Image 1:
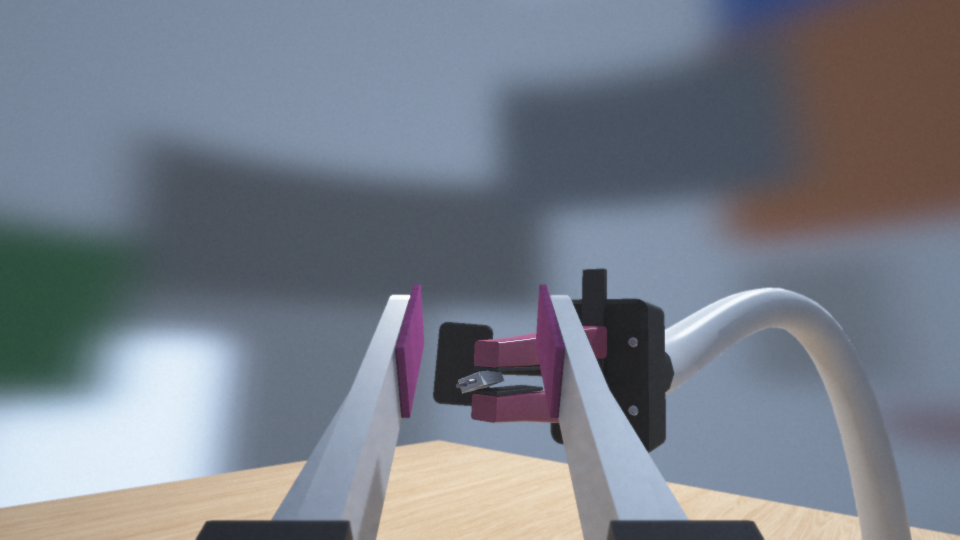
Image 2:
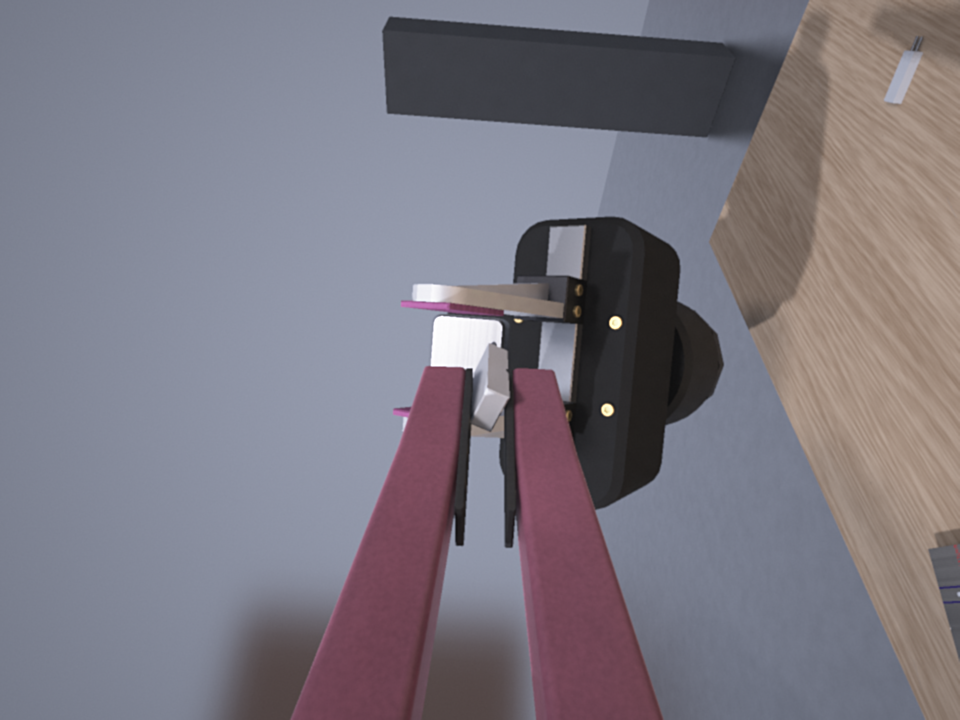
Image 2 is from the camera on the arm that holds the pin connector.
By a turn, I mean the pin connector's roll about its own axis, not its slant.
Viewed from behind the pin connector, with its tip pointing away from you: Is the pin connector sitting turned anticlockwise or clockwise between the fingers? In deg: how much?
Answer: Clockwise, 23°

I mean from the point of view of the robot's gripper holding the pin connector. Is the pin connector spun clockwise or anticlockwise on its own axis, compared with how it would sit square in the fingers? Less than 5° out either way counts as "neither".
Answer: Clockwise

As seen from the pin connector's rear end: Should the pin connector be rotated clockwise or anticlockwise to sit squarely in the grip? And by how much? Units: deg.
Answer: Anticlockwise, 23°

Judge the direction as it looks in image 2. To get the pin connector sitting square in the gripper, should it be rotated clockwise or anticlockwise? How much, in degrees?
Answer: Anticlockwise, 23°
